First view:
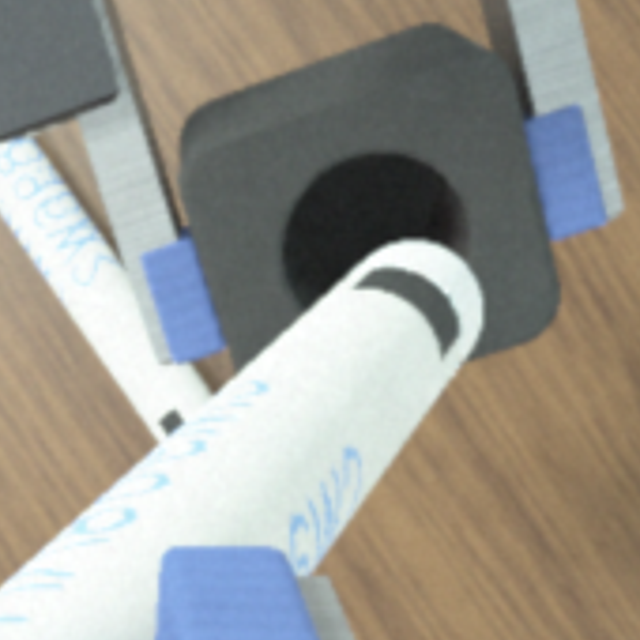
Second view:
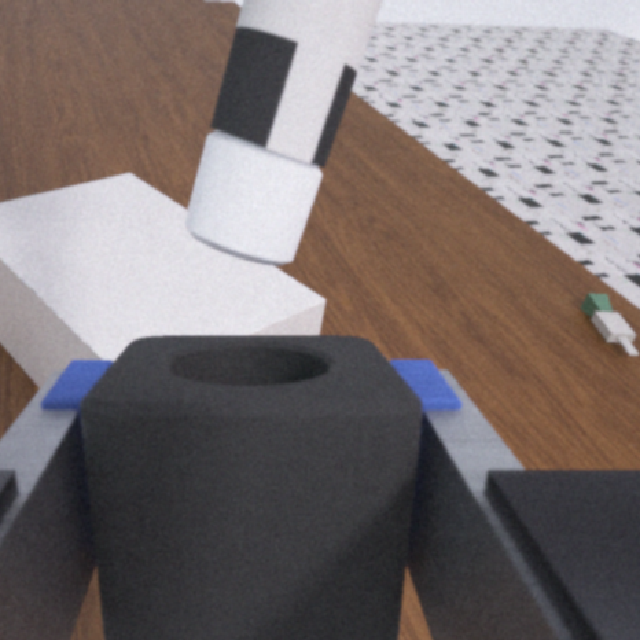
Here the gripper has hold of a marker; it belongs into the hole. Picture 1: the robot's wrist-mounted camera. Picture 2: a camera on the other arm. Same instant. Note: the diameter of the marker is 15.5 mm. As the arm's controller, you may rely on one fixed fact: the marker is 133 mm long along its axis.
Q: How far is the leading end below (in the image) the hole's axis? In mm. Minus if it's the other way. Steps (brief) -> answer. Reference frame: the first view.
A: Leading end at (414, 310), hole at (376, 249)
Gap along the axis ≈ 14.8 mm
Pushed straight in, it lands at (398, 281)
Its miss has a component of 31.7 px down in the image
Scale that way ≈ 8.38 px/mm
Offset = 31.7 / 8.38 = 3.8 mm
Answer: 3.8
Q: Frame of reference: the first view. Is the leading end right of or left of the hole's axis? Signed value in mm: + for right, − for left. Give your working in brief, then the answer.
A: Leading end at (414, 310), hole at (376, 249)
Gap along the axis ≈ 14.8 mm
Pushed straight in, it lands at (398, 281)
Its miss has a component of 25.8 px right
Scale that way ≈ 8.37 px/mm
Offset = 25.8 / 8.37 = 3.1 mm
Answer: 3.1
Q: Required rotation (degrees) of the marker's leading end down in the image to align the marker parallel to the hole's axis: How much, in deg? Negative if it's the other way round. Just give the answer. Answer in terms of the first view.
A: 1
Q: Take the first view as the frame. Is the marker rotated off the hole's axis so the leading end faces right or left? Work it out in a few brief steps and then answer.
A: Leading end at (414, 310)
50 mm back along its center line: (296, 442)
If it were straight, that would be at (487, 448)
The difference has a component of 186.9 px left
At about 11.62 px/mm, that's 186.9 / 11.62 = 16.1 mm
Its tail end leans asin(16.1 / 50) = 19° that way, so its leading end points right
Answer: right
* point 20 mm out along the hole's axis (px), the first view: (395, 286)
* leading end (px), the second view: (237, 247)
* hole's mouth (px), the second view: (248, 360)
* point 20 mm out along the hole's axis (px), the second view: (248, 208)
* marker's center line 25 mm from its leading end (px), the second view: (298, 46)
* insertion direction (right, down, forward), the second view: [0.00, 0.94, 0.34]
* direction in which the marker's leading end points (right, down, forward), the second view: [-0.31, 0.86, 0.41]
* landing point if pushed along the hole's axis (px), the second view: (238, 352)
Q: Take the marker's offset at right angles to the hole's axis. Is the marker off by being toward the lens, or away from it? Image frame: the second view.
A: Away from the lens, 4.6 mm.
